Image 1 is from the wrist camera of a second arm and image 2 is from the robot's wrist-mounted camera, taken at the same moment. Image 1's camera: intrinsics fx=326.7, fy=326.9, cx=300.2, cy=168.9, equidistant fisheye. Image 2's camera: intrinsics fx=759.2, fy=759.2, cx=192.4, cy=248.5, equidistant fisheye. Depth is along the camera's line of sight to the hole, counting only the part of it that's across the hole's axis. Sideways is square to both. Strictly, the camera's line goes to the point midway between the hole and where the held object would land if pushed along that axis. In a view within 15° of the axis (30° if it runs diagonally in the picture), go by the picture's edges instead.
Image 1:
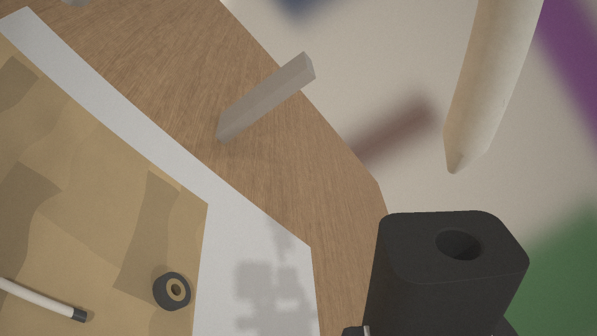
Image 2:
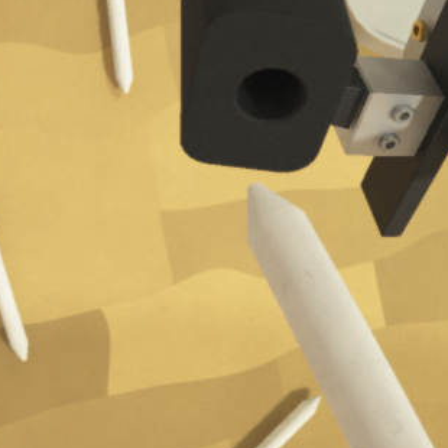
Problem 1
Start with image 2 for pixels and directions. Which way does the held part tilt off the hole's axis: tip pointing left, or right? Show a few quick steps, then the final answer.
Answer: Tip at (254, 187)
30 mm back along its center line: (356, 379)
If it were straight, that would be at (269, 390)
The difference has a component of 88.8 px right
At about 8.92 px/mm, that's 88.8 / 8.92 = 10.0 mm
Its rear end leans asin(10.0 / 30) = 19° that way, so its tip points left
=> left
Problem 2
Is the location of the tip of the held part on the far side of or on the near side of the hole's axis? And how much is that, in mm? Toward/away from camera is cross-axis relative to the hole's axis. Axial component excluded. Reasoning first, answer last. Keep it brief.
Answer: Image 2: tip at (254, 187), hole at (270, 96)
Image 1: tip at (452, 169), hole at (459, 242)
Let g be the gap along the axis, d the offset away from image 2's camera, and s the offset to the right in image 2
s ≈ -3.5 mm
In image 2 it looks 11.7 mm out along the axis: 0.65 g + 0.76 d + 0.02 s = 11.7
In image 1 it looks 11.8 mm out along the axis: 0.82 g - 0.44 d - 0.36 s = 11.8
Solving: g = 14.5 mm, d = 3.1 mm
=> 3.1 mm to the far side
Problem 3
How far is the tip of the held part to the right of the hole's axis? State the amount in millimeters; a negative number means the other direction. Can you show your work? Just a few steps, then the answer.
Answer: Tip at (254, 187), hole at (270, 96)
Gap along the axis ≈ 14.4 mm
Pushed straight in, it lands at (247, 115)
Its miss has a component of 24.4 px left
Scale that way ≈ 6.92 px/mm
Offset = 24.4 / 6.92 = 3.5 mm
=> -3.5
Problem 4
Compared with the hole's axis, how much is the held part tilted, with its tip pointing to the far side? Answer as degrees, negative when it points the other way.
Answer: -6
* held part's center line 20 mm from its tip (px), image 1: (490, 70)
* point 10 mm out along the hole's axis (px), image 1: (472, 198)
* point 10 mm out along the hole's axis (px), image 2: (276, 145)
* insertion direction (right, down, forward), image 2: [-0.01, -0.79, 0.62]
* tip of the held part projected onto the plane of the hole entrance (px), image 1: (437, 236)
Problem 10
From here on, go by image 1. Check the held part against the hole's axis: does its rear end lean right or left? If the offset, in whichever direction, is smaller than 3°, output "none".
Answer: right
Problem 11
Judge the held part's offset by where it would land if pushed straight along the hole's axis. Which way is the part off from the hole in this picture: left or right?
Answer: left
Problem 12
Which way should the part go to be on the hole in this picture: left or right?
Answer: right
